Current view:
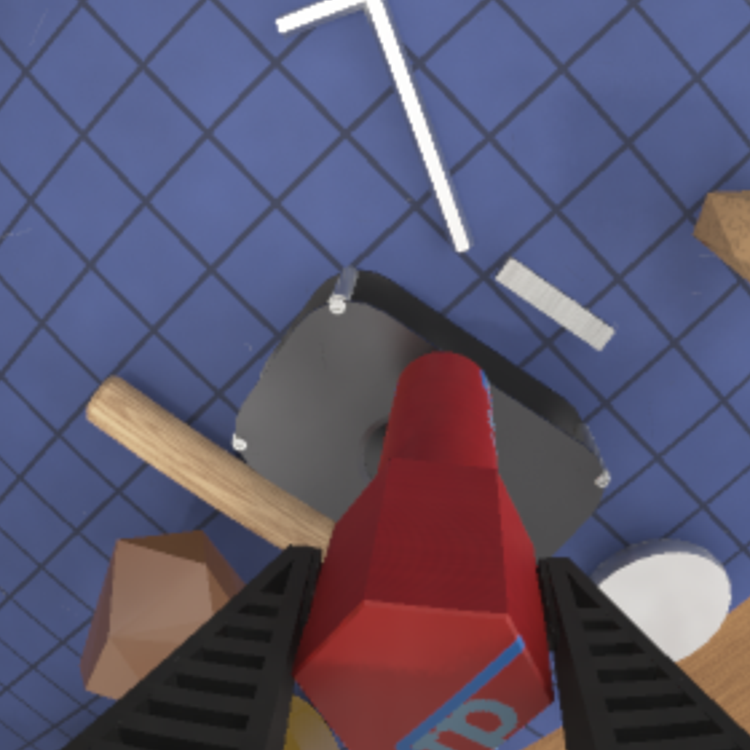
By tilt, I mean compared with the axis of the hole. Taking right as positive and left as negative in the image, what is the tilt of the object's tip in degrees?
2.5°
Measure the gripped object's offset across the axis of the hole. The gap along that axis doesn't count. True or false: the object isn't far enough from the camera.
True
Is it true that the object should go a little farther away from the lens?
Yes
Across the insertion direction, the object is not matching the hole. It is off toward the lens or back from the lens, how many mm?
Toward the lens, 23 mm.
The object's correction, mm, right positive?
-9 mm
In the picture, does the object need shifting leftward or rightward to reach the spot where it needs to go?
It needs shifting leftward.
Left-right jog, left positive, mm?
9 mm
